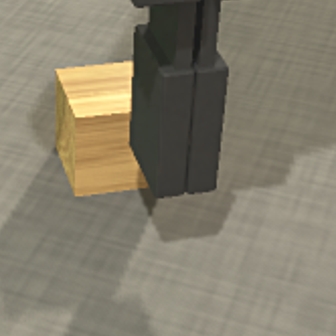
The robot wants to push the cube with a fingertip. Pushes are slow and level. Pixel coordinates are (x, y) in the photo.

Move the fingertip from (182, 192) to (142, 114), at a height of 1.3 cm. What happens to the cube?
It slides, and turns counterclockwise by about 45° (seen from above).
